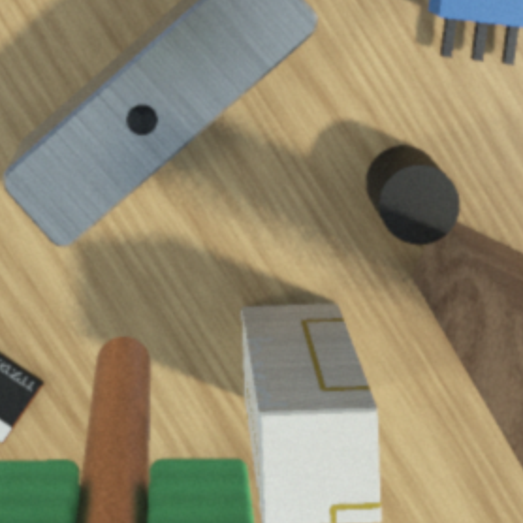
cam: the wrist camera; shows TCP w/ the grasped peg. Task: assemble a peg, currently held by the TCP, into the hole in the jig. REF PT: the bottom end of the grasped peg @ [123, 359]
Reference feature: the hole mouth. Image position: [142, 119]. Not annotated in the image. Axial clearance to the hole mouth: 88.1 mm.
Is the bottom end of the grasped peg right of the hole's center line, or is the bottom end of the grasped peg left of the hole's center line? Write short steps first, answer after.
Tip at [123, 359], hole at [142, 119]
Gap along the axis ≈ 88.1 mm
Pushed straight in, it lands at [144, 137]
Its miss has a component of 4.0 px right
Scale that way ≈ 4.23 px/mm
Offset = 4.0 / 4.23 = 0.9 mm
Answer: right
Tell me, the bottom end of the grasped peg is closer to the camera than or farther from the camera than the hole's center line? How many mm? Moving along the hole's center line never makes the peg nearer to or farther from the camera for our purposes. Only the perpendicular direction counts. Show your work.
Tip at [123, 359], hole at [142, 119]
Gap along the axis ≈ 88.1 mm
Pushed straight in, it lands at [144, 137]
Its miss has a component of 16.8 px farther from the camera
Scale that way ≈ 4.2 px/mm
Offset = 16.8 / 4.2 = 4.0 mm
Answer: 4.0 mm farther
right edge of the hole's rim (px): [157, 121]
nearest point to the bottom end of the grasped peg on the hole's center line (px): [119, 328]
